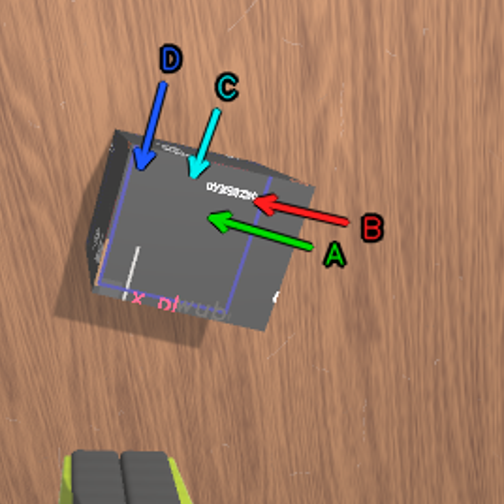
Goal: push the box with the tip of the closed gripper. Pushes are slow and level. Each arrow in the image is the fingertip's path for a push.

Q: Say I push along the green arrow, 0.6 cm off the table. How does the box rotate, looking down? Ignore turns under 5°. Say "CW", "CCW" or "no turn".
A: no turn
